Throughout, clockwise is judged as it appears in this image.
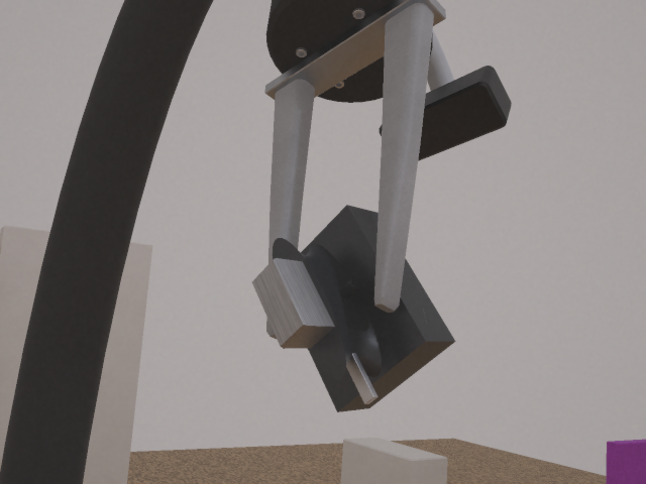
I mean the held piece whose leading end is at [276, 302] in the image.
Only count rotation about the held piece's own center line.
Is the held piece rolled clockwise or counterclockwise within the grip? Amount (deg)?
Counterclockwise, 23°
